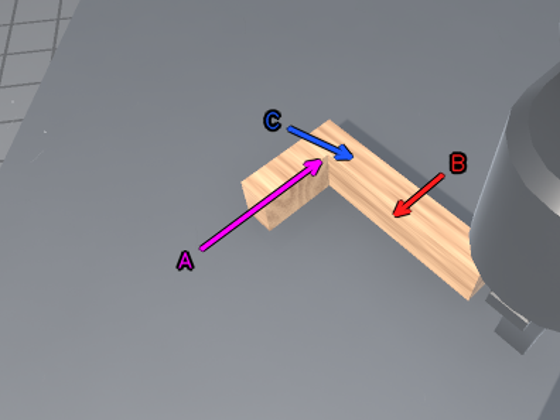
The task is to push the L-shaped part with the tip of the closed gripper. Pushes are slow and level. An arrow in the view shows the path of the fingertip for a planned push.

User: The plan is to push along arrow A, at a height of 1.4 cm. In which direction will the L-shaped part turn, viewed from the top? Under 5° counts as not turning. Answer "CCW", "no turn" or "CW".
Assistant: CW
